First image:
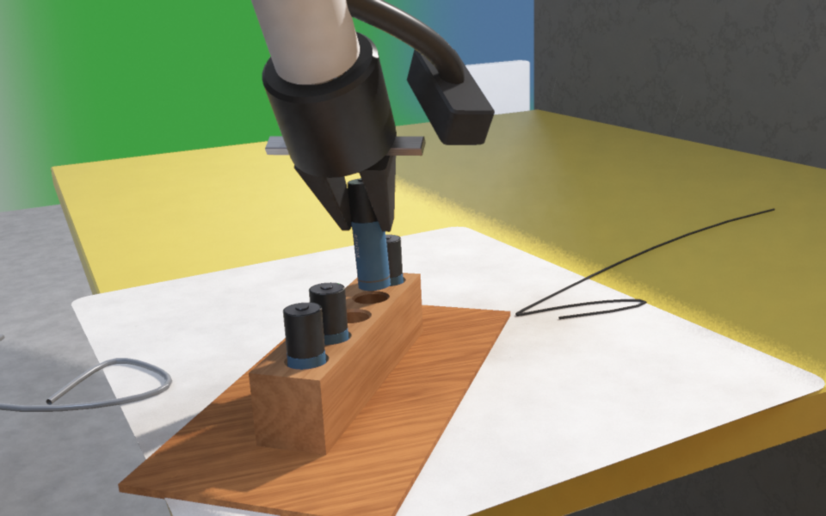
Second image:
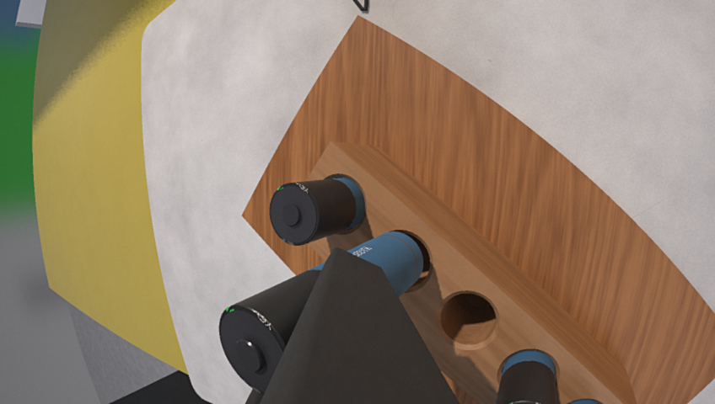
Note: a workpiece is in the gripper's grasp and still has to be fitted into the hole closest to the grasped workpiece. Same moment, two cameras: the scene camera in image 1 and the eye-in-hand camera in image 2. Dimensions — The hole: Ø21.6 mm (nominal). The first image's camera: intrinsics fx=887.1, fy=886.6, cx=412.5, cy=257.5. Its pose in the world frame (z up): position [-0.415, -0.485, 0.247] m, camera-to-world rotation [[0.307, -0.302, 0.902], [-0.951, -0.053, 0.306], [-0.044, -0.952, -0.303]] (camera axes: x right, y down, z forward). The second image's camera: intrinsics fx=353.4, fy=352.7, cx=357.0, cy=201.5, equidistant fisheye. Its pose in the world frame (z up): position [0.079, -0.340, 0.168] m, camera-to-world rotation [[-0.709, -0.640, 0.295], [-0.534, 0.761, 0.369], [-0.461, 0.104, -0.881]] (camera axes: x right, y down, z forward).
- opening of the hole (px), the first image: x=370, y=297
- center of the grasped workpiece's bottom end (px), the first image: x=374, y=286
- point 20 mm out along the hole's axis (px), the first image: x=369, y=268
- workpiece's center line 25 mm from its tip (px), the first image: x=370, y=249
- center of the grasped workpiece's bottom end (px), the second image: x=395, y=260
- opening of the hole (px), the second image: x=401, y=261
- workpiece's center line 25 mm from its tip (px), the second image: x=361, y=283
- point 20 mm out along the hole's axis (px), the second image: x=379, y=277
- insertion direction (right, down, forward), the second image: [0.46, -0.10, 0.88]
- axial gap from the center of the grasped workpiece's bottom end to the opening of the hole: 7.6 mm
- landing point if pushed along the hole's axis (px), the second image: x=403, y=255
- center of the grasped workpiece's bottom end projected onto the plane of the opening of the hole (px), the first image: x=375, y=296
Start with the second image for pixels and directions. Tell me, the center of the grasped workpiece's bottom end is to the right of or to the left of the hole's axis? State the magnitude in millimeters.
0.6 mm right
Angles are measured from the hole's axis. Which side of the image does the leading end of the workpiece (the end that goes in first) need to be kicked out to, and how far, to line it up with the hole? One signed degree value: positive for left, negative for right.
2°
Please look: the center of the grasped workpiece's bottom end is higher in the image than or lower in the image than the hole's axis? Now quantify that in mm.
2.8 mm higher
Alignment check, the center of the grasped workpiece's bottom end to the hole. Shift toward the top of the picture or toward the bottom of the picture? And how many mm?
2.8 mm down
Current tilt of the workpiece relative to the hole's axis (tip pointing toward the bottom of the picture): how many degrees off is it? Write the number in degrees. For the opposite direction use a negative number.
-2
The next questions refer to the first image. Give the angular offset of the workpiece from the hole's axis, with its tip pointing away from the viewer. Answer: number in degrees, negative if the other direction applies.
-1
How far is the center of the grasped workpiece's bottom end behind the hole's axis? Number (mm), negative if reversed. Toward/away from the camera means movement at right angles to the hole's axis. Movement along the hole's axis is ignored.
+0.2
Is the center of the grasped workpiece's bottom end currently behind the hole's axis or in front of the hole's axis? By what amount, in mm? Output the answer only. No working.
0.2 mm behind
